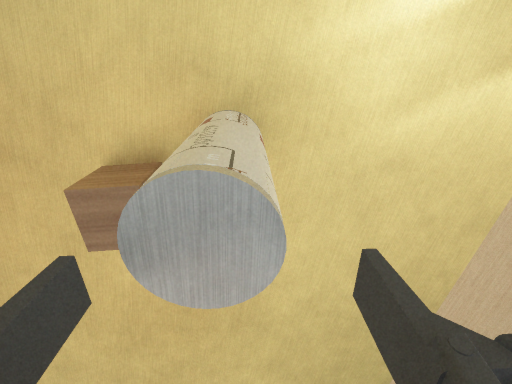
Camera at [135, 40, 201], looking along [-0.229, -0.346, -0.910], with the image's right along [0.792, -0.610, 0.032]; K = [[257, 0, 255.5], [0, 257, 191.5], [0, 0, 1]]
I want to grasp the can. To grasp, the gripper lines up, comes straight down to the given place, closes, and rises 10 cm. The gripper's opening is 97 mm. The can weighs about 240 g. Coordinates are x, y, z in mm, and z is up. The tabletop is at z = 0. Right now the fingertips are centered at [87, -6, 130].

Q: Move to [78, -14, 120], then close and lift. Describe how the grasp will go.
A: It slips out as the fingers close.

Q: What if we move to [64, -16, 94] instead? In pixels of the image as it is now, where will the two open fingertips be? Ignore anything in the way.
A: [112, 262] and [299, 258]

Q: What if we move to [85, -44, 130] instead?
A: [159, 339] and [396, 331]
